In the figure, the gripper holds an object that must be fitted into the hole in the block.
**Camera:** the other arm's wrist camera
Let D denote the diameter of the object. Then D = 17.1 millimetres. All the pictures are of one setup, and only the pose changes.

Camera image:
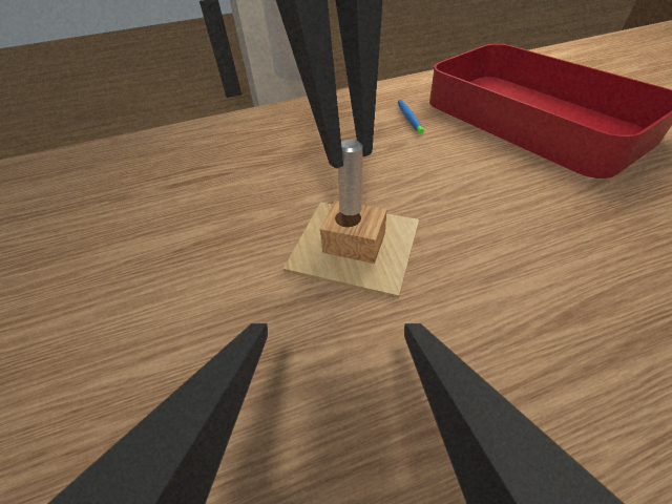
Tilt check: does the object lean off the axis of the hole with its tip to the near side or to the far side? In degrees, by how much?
near side, 5.9°
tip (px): (350, 210)
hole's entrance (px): (348, 218)
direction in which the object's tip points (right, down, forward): [0.03, 0.75, 0.66]
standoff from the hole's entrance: 11 mm

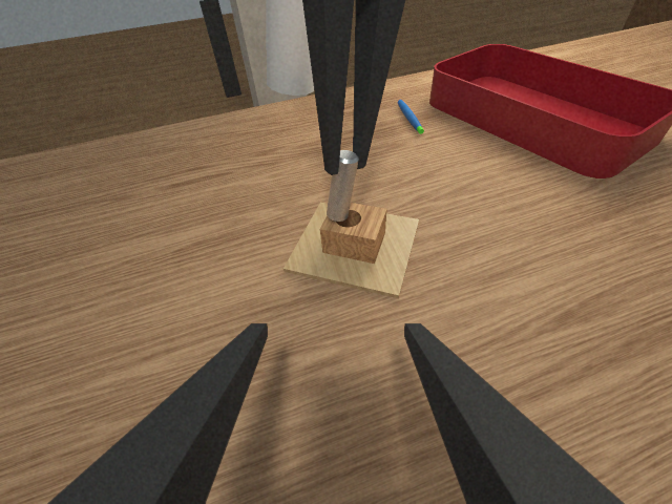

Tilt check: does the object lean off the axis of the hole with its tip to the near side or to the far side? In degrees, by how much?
near side, 3.6°
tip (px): (336, 216)
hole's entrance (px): (348, 218)
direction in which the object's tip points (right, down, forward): [-0.13, 0.72, 0.68]
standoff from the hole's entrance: 2 mm

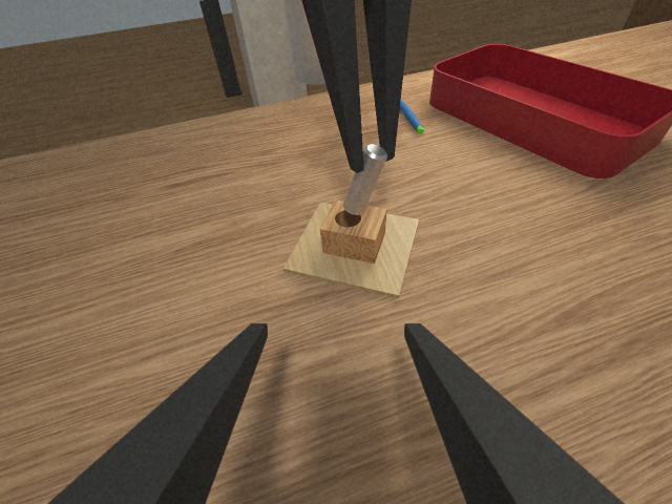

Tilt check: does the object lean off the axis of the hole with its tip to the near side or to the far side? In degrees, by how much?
near side, 0.5°
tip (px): (352, 209)
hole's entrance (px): (348, 218)
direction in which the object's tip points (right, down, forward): [-0.27, 0.66, 0.70]
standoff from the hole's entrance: 8 mm

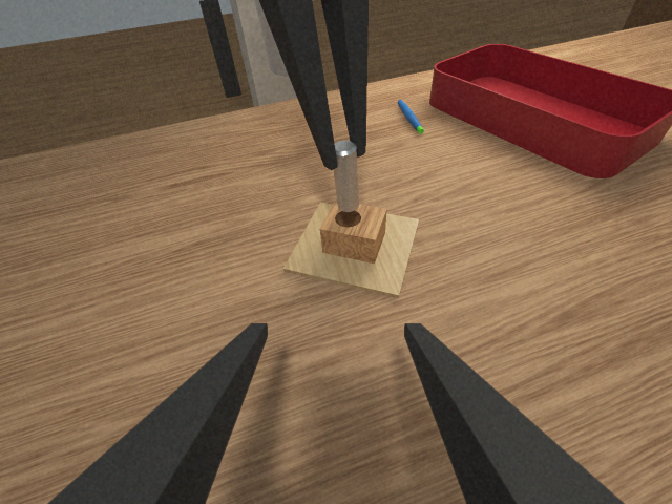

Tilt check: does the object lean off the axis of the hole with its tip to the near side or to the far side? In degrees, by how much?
far side, 1.9°
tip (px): (348, 206)
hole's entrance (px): (348, 218)
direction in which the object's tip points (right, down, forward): [0.09, 0.65, 0.75]
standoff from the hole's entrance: 10 mm

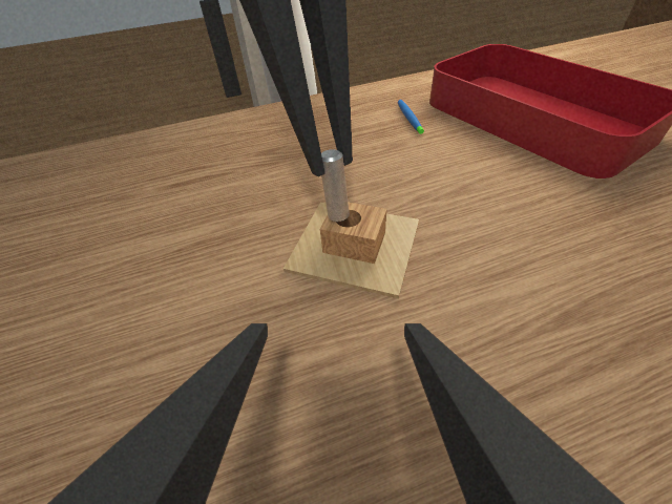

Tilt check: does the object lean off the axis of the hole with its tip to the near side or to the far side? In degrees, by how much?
near side, 6.7°
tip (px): (338, 216)
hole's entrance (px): (348, 218)
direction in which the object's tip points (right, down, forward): [0.12, 0.76, 0.64]
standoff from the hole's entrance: 2 mm

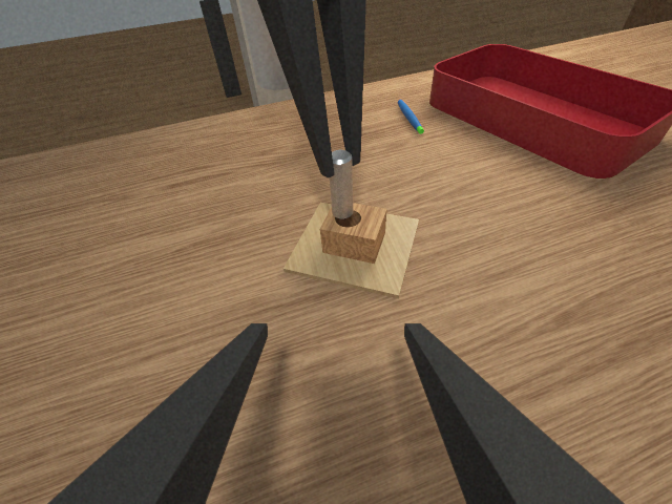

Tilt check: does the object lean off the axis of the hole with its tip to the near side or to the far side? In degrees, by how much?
0.0°
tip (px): (342, 213)
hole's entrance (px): (348, 218)
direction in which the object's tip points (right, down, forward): [0.05, 0.68, 0.73]
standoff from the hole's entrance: 0 mm

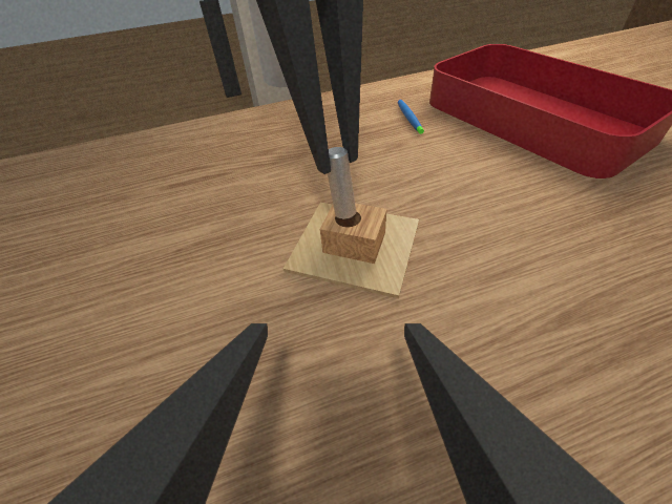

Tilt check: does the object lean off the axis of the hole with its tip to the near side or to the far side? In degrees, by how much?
near side, 8.2°
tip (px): (345, 214)
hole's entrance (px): (348, 218)
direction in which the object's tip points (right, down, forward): [0.16, 0.77, 0.62]
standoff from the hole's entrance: 2 mm

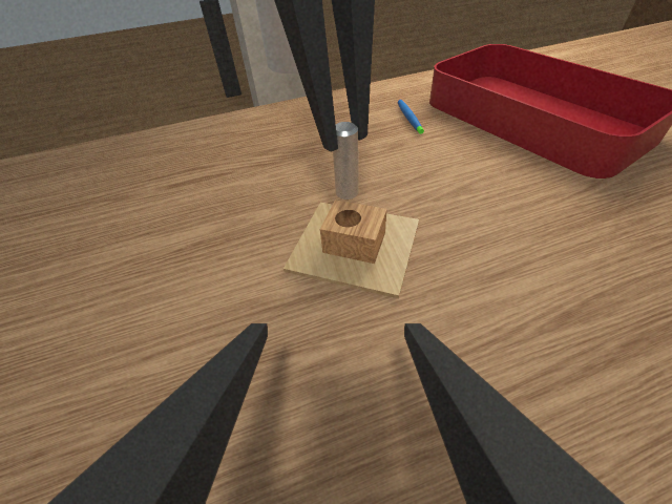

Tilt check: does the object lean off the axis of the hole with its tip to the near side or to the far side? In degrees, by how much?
0.0°
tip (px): (347, 194)
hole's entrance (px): (348, 218)
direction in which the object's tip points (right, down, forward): [0.05, 0.68, 0.73]
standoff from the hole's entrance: 24 mm
